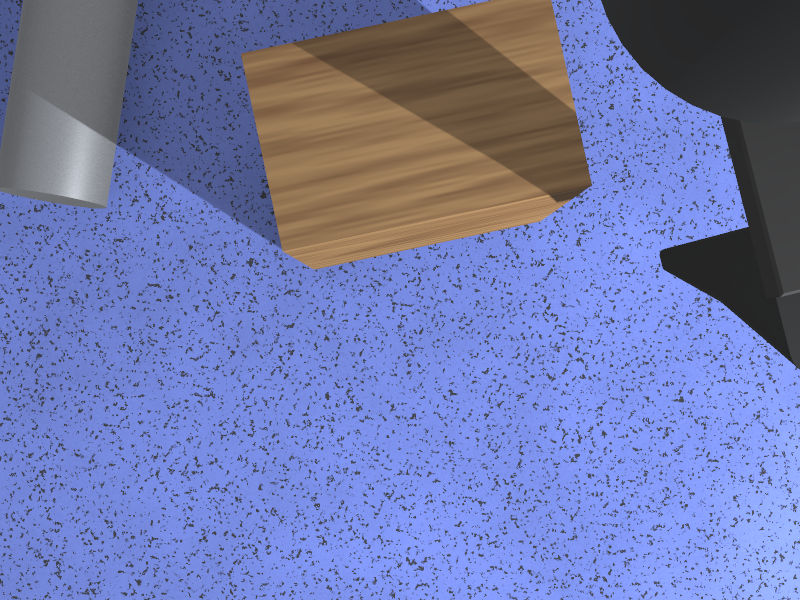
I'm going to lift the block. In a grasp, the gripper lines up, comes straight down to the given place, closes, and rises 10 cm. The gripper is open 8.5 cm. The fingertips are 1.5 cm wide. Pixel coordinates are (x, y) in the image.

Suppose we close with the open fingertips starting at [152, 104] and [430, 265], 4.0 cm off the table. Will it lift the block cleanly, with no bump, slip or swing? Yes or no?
No
